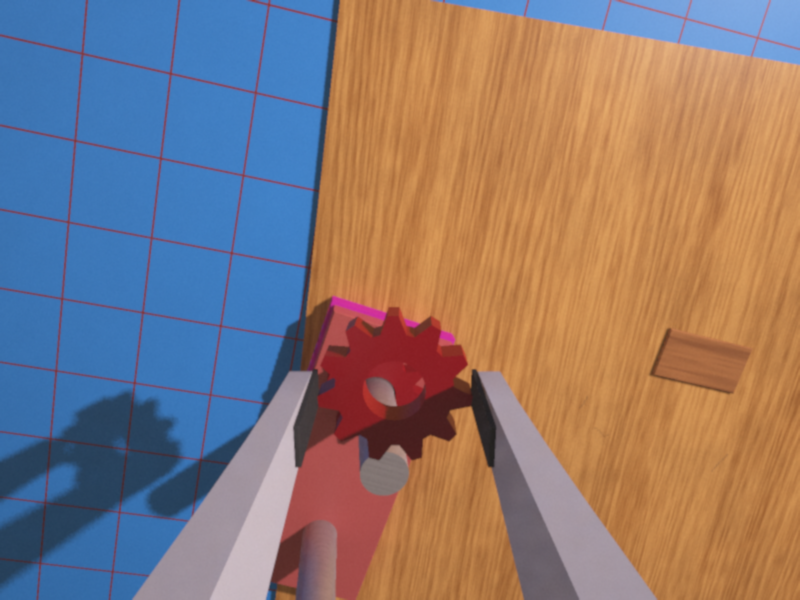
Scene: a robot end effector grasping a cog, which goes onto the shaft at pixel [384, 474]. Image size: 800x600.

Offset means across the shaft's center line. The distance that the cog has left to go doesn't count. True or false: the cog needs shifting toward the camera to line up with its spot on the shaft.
False

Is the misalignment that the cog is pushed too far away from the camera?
No

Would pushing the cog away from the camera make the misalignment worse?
No

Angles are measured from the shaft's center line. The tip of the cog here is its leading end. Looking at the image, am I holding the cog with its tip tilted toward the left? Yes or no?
No

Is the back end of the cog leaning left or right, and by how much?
Left, 6°

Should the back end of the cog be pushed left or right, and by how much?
Right, 6°

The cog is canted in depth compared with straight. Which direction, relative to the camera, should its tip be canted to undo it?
Toward the camera

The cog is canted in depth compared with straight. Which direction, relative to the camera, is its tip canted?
Away from the camera

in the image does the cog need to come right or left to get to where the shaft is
left

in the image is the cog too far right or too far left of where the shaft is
too far right
